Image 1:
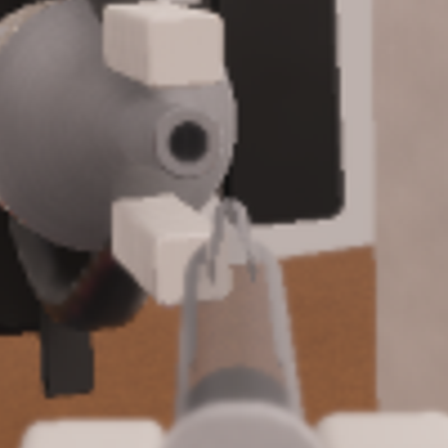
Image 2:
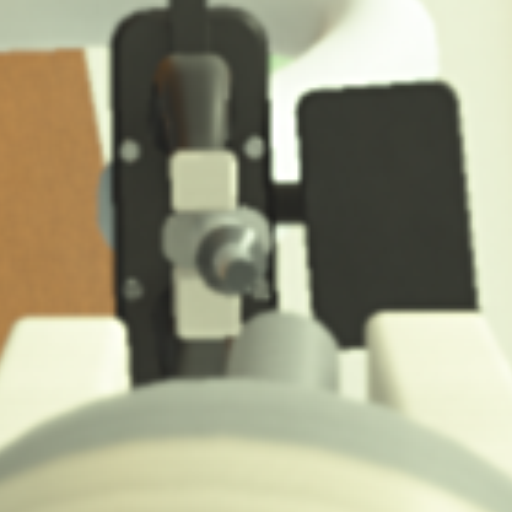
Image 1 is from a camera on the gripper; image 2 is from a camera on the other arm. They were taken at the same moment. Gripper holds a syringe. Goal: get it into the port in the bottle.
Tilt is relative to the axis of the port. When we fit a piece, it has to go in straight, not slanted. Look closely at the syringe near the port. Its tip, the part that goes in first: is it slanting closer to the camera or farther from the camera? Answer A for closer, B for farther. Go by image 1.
B
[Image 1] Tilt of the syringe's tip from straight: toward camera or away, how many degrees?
Away, 14°
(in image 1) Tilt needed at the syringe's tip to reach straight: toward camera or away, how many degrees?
Toward, 14°
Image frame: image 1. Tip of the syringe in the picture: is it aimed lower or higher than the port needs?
higher
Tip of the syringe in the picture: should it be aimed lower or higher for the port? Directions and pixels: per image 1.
lower
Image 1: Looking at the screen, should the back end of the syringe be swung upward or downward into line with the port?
upward
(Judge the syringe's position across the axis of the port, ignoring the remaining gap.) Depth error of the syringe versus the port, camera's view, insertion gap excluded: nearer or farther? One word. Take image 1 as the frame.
nearer
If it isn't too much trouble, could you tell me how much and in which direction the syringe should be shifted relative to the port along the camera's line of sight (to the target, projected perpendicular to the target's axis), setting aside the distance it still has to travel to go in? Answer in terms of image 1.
1 mm away from the camera
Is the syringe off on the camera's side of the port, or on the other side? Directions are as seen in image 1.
the camera's side
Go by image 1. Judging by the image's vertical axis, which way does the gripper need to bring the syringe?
Up
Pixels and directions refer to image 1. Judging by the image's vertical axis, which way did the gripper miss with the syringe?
Down
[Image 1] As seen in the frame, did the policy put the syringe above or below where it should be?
Below
